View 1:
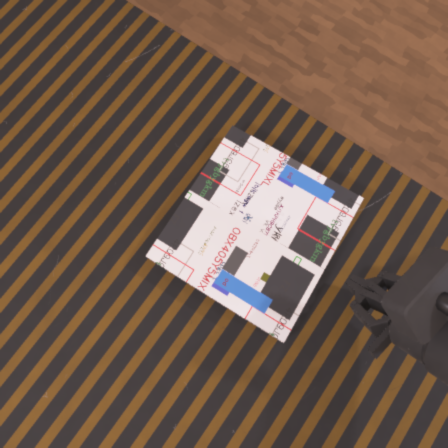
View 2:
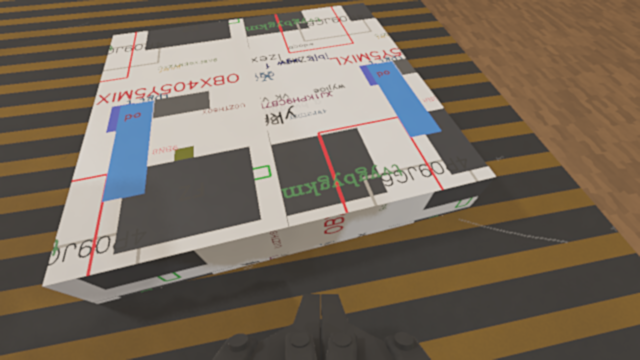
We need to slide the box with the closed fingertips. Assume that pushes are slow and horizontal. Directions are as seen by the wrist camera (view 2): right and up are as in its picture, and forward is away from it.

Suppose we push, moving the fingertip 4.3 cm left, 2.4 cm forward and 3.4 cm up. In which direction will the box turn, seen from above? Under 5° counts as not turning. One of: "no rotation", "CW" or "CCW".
CW

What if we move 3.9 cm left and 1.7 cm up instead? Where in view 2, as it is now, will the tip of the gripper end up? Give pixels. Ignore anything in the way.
(207, 267)

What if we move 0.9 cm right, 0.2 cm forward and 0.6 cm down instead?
(347, 331)

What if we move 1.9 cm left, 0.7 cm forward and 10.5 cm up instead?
(269, 20)
